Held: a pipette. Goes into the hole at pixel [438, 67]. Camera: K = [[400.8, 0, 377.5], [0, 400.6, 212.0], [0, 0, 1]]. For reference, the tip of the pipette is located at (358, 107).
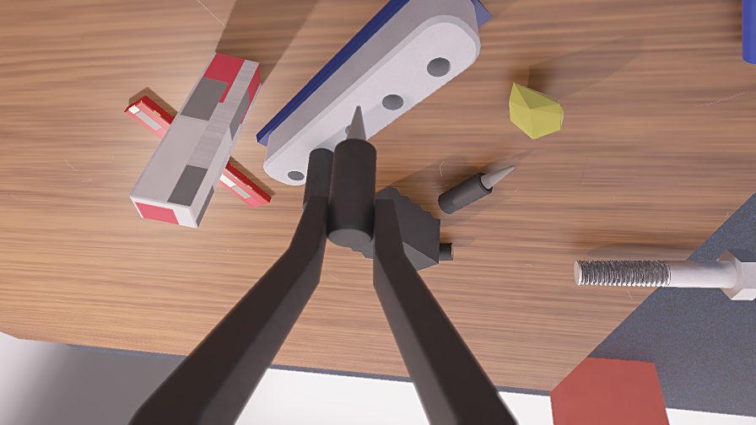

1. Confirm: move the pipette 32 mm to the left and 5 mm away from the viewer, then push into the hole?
No. That move goes the wrong way. Move the pipette 32 mm to the right and 5 mm away from the viewer. Then slide it straight in.
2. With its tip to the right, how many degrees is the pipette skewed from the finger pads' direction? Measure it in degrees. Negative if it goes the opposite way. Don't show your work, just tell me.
0
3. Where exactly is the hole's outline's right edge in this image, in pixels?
(451, 67)
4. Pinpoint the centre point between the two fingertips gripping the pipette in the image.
(351, 214)
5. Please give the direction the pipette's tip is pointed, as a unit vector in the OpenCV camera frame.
[0.03, -0.86, 0.50]
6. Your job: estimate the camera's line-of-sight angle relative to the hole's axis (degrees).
41
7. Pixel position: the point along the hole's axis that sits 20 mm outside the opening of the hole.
(441, 101)
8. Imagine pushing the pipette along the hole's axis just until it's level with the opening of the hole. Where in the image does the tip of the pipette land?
(361, 59)
